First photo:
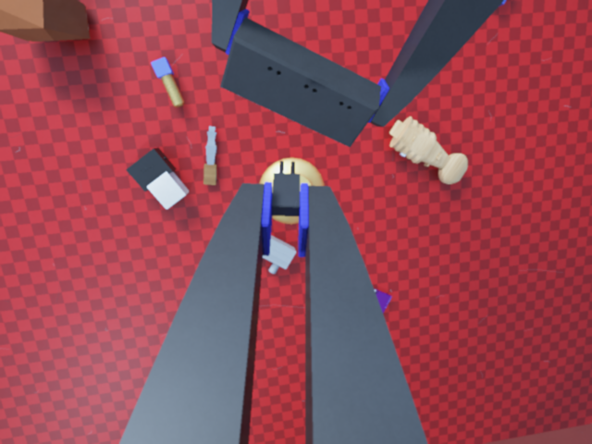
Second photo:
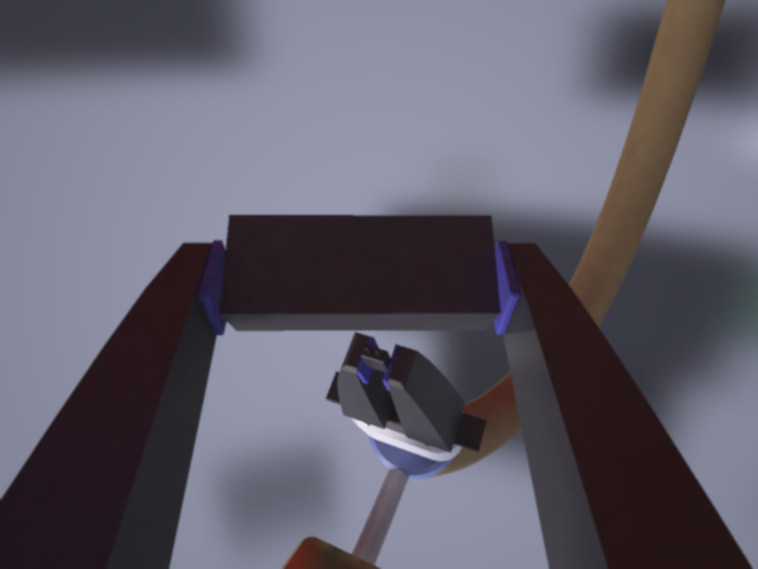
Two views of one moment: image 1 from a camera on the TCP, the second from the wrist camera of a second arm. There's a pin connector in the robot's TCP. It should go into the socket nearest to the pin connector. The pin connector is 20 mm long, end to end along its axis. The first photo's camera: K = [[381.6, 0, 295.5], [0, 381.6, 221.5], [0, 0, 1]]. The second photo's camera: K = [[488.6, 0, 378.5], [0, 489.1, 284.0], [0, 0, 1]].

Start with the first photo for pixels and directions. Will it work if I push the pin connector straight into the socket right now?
No. Tilt the pin connector's tail end 10° left and 4° farther from the camera, pivoting on its tip. Twist it 20° clockwise, as seen from its tail end. Then slide it straight in.
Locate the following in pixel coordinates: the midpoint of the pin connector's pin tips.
[287, 162]
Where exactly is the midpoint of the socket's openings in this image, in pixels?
[310, 88]
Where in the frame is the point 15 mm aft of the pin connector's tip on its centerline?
[286, 197]
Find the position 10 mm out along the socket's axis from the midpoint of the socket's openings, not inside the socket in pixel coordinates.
[305, 104]
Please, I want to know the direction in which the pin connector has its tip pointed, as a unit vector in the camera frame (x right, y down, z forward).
[0.01, -0.78, 0.63]
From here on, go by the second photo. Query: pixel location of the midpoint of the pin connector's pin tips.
[371, 347]
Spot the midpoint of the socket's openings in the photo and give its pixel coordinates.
[373, 312]
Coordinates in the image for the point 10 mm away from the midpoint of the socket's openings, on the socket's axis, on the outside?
[372, 322]
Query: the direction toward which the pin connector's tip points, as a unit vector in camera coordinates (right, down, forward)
[-0.14, -0.41, -0.90]
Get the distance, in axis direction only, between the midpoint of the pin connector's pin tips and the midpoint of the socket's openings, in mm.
41.1
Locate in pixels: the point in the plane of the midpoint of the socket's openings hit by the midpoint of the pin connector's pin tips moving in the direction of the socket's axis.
[373, 312]
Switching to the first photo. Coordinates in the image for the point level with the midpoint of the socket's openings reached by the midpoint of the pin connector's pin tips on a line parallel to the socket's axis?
[310, 88]
